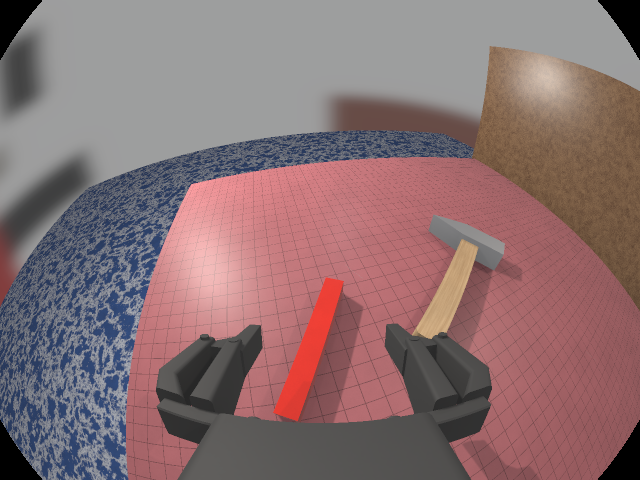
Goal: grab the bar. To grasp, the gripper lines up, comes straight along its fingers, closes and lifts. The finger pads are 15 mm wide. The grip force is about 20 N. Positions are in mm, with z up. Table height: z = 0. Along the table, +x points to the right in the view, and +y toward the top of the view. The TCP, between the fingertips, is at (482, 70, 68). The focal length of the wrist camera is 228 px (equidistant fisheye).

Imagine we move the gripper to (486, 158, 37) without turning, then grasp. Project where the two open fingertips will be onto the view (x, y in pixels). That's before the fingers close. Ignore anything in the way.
(288, 264) and (364, 263)

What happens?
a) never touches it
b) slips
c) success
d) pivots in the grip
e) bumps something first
a

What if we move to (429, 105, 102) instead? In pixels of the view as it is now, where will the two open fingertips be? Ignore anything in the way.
(180, 251) and (288, 251)

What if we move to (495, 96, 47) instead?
(290, 316) and (389, 314)

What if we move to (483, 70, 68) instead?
(262, 336) and (386, 335)

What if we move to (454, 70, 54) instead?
(224, 342) and (333, 348)
